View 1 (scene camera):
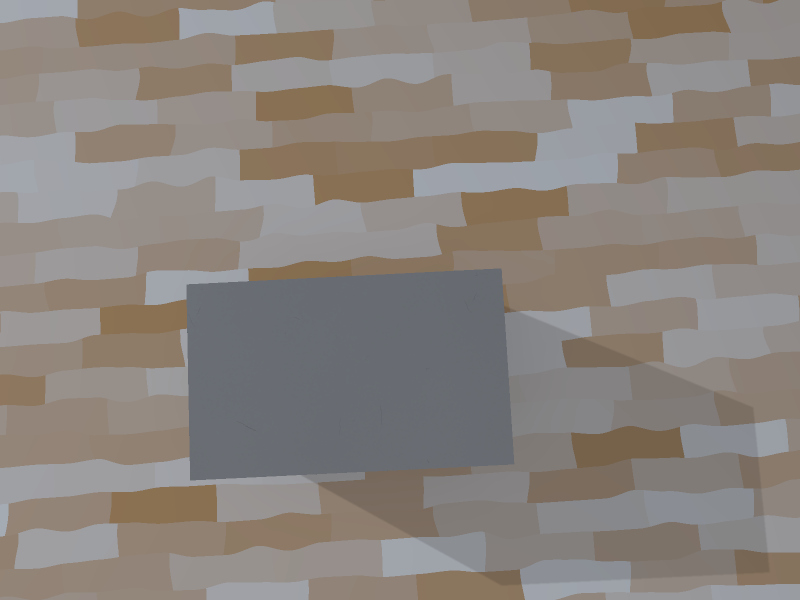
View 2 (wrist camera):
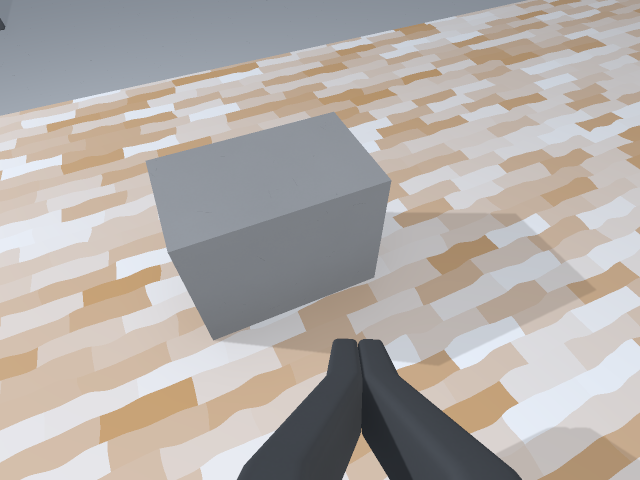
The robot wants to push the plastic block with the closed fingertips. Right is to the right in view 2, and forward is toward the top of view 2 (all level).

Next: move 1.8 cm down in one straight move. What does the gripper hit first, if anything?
Nothing

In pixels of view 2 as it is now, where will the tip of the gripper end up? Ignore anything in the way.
[353, 386]

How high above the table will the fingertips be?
3.3 cm

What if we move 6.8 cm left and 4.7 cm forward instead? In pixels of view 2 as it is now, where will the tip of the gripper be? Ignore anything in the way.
[186, 258]
